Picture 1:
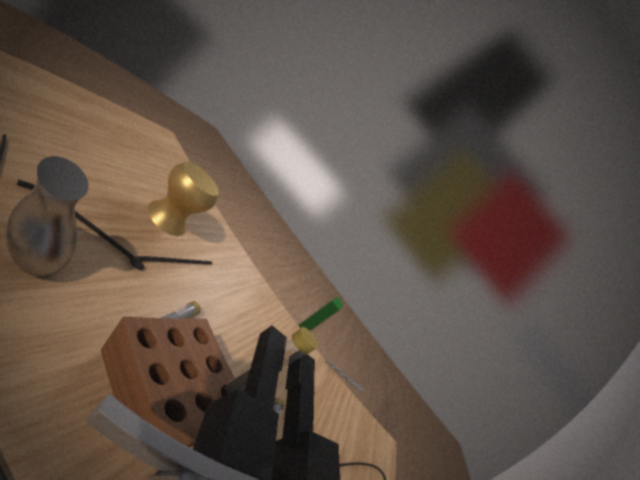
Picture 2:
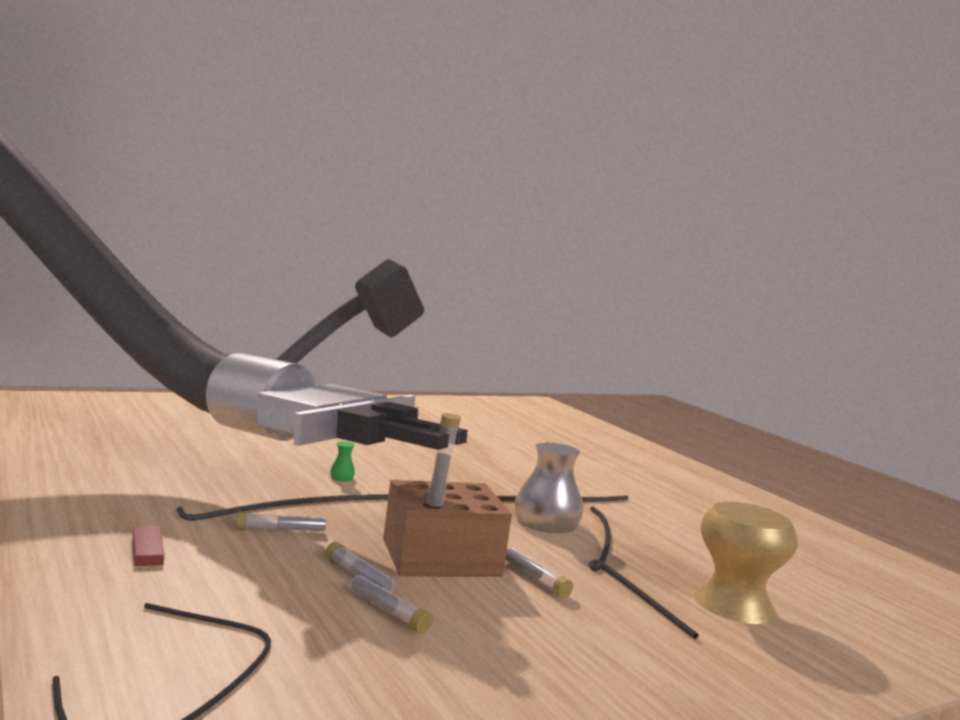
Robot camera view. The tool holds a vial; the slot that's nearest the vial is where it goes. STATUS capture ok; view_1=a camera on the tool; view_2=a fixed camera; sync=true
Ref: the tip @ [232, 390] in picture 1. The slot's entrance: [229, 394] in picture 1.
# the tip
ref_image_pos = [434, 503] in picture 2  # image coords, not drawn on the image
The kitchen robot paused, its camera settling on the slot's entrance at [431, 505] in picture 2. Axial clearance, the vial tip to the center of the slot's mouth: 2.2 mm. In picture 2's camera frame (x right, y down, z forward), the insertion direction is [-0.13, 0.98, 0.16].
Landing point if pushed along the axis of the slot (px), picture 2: [434, 506]
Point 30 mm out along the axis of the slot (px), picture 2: [437, 464]

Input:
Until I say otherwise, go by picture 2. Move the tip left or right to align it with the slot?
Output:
Left
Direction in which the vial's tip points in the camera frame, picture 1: [-0.76, 0.65, 0.10]
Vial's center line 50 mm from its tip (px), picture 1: [290, 351]
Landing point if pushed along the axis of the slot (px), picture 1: [229, 391]

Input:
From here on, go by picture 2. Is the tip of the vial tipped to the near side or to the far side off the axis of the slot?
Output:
Far side

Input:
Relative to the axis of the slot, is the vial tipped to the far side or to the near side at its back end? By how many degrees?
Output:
Near side, 2.2 degrees
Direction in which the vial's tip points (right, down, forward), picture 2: [-0.19, 0.96, 0.20]
